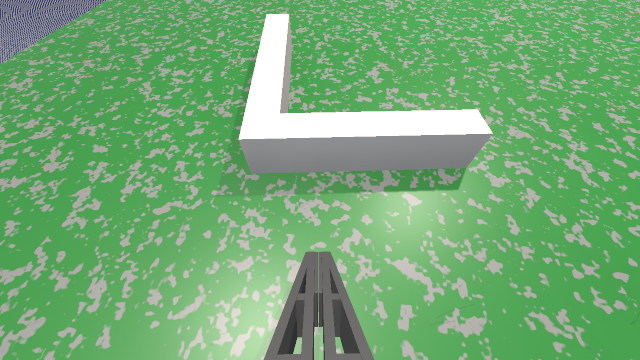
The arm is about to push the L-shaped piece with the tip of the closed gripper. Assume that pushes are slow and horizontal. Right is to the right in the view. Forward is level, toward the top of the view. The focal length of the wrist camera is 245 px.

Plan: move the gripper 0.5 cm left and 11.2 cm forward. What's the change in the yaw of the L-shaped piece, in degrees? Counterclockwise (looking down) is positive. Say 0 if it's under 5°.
0
